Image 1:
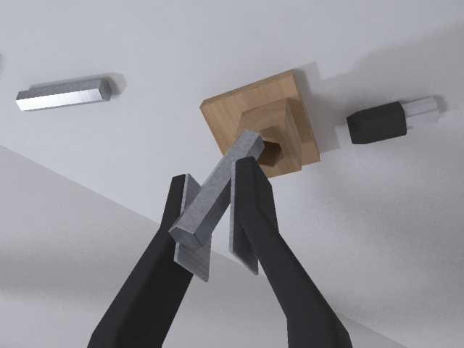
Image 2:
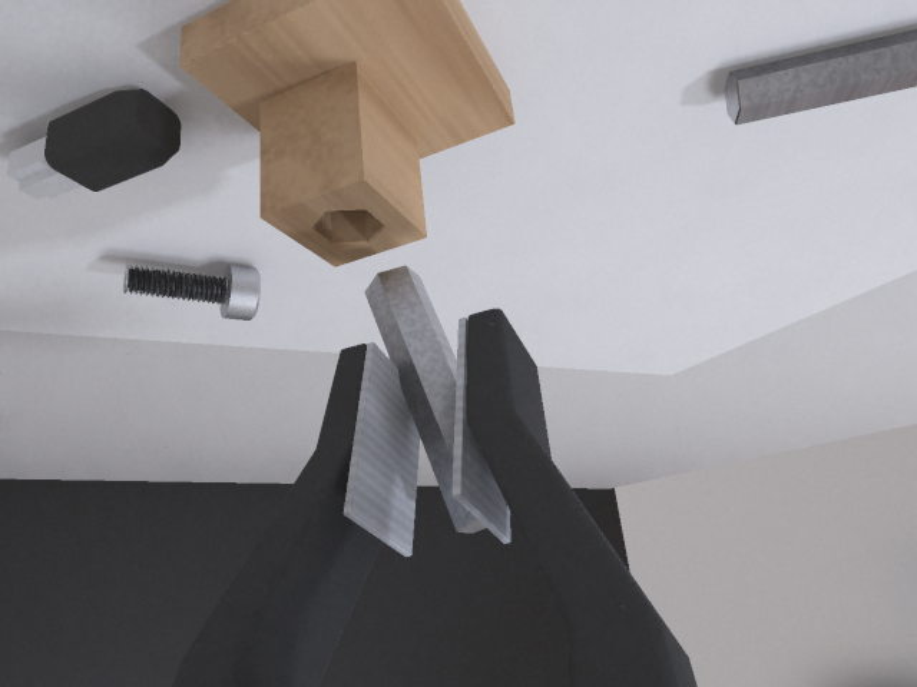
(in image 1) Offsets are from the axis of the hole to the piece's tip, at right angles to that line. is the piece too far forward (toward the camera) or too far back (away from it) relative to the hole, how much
too far forward, 10.4 mm
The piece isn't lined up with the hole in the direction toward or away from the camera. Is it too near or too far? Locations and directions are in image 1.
Too near
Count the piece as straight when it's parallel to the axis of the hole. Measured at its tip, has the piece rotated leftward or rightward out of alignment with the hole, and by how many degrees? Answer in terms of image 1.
Rightward, 14.6°
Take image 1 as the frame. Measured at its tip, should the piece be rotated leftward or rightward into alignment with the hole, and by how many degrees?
Leftward, 14.6°
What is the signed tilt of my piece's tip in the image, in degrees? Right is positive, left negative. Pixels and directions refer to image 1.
14.6°
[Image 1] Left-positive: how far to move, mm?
-8.7 mm
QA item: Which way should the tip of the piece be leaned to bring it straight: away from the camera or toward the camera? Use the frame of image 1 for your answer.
The tip should be leaned 9.0° away from the camera.
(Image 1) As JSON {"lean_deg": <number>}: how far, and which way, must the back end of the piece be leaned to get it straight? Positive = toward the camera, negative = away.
{"lean_deg": 9.0}
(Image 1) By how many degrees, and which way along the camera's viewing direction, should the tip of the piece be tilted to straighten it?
9.0° away from the camera
